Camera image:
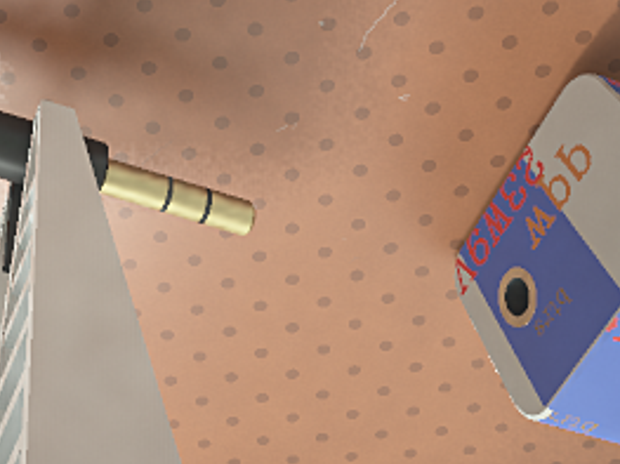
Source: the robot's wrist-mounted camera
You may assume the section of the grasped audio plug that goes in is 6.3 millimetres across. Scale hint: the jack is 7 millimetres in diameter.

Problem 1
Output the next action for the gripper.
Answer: It's lined up and straight, so slide it straight in.
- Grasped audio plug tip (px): (250, 219)
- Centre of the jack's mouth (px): (517, 296)
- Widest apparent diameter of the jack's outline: 39 px
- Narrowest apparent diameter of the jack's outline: 25 px
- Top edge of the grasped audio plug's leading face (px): (253, 207)
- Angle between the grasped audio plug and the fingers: 91.0°
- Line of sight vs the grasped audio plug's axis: 68.1°
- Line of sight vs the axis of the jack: 52.8°
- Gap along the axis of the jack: 55.2 mm
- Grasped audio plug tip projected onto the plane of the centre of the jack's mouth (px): (516, 296)
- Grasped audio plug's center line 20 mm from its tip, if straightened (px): (149, 190)
